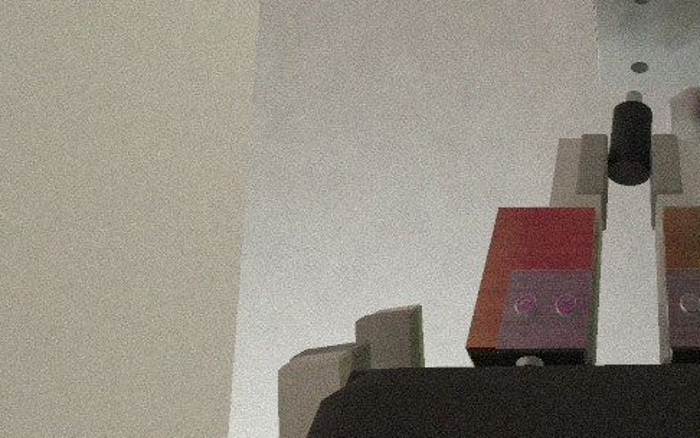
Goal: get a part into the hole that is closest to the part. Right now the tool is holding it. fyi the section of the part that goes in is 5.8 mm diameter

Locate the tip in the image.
x=633, y=96

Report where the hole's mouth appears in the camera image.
x=639, y=67

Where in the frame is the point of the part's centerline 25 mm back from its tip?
x=629, y=159

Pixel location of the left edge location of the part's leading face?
x=625, y=96

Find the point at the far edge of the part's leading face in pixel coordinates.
x=633, y=102

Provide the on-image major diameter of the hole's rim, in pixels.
18 px

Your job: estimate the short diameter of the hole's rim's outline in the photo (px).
11 px

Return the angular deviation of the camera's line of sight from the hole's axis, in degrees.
51.0 degrees

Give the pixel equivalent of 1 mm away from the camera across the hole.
1.9

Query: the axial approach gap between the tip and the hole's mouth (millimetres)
10.6 mm

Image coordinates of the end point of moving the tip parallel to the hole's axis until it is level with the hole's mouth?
x=633, y=70

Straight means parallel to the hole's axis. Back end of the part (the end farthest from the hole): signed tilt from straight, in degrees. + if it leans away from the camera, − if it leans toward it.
-6.0°

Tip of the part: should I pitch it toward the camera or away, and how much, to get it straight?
Toward, 6.0°

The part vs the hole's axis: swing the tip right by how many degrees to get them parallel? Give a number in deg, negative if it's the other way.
-2.9

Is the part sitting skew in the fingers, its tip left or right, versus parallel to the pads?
Right

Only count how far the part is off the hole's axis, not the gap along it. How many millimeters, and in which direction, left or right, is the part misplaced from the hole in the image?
2.0 mm, left

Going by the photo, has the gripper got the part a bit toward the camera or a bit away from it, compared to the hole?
A bit away from the camera, 1.8 mm.

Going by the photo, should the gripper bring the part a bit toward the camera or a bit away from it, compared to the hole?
A bit toward the camera, 1.8 mm.
